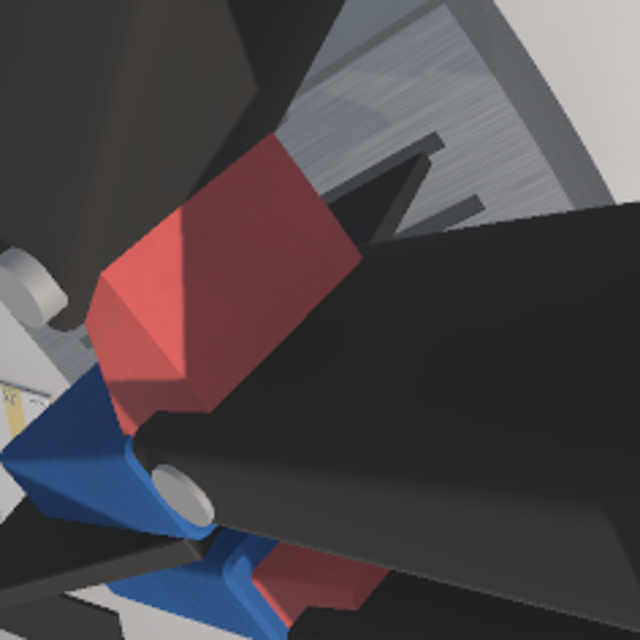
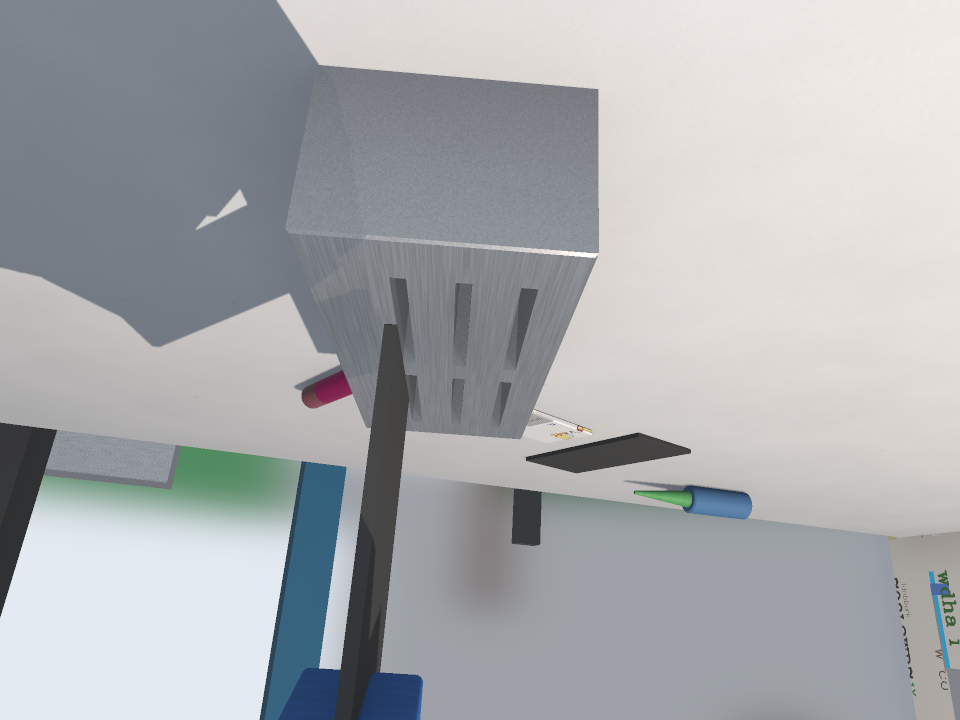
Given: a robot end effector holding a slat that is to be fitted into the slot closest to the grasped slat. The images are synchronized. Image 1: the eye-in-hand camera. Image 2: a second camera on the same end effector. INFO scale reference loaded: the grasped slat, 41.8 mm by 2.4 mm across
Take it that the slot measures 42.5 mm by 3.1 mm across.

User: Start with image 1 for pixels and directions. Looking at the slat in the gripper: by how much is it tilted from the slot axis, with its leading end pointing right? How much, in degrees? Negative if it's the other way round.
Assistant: 0
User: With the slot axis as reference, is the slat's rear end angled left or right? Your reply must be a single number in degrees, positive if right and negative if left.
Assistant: 0
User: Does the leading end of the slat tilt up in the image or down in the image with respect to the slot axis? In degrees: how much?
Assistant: 0°
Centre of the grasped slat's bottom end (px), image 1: (323, 214)
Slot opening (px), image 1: (339, 195)
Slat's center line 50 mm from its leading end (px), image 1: (194, 385)
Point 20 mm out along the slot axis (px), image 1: (301, 244)
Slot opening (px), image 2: (404, 326)
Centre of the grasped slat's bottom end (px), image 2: (398, 365)
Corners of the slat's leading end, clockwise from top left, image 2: (384, 323), (397, 324), (409, 398), (399, 397)
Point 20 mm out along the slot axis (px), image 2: (393, 417)
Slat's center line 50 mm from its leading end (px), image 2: (368, 627)
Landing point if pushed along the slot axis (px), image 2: (403, 325)
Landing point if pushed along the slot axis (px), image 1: (338, 194)
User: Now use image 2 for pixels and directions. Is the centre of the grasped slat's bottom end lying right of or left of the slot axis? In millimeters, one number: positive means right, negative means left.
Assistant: 0
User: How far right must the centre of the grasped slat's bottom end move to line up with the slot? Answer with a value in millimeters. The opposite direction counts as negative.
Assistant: 0
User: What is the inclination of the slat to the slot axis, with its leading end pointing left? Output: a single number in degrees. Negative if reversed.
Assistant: 0
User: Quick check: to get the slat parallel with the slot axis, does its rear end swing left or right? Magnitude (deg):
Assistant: 0°
